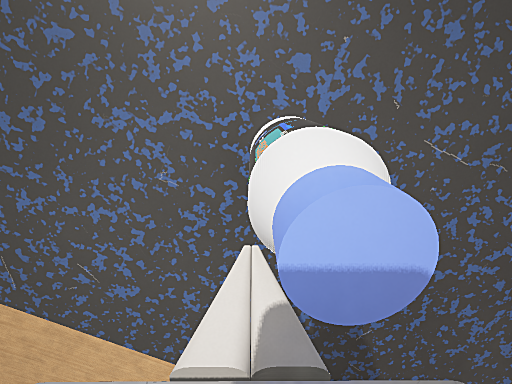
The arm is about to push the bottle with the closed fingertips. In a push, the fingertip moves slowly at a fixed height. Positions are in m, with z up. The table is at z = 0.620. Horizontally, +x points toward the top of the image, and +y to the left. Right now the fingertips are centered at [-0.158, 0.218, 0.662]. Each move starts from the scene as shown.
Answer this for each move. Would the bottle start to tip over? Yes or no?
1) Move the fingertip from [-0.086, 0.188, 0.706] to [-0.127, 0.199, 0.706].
Yes
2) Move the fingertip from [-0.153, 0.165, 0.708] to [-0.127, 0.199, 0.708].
Yes
